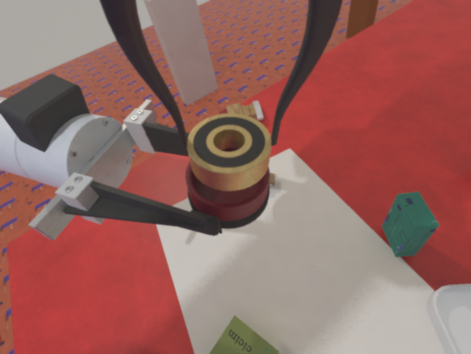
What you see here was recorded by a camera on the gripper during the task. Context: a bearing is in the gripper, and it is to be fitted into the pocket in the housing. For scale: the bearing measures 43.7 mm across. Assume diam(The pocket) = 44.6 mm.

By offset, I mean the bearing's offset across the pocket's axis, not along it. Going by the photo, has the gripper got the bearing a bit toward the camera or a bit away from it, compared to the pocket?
A bit toward the camera, 2.0 mm.

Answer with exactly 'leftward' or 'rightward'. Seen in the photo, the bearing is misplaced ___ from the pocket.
rightward
